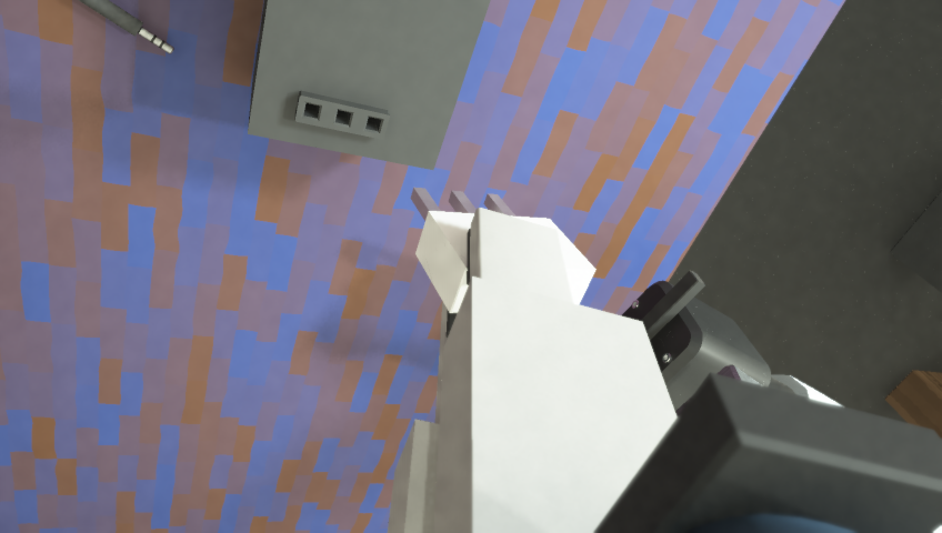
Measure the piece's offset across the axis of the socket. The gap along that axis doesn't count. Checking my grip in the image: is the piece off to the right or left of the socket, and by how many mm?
Right, 28.5 mm
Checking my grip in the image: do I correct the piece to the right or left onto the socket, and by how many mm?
Left, 28.5 mm
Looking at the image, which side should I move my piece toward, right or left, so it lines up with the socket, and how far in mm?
Left, 28.5 mm
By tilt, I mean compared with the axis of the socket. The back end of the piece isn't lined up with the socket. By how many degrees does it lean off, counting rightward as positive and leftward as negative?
+9°
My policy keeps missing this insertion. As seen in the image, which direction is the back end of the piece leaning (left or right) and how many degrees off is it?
Right, 9 degrees
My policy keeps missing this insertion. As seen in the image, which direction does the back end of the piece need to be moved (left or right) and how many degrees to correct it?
Left, 9 degrees
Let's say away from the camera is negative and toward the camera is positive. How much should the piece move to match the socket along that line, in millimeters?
-3.0 mm
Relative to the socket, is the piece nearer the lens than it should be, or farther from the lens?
Nearer
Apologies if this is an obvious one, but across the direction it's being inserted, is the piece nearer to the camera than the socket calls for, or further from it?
nearer
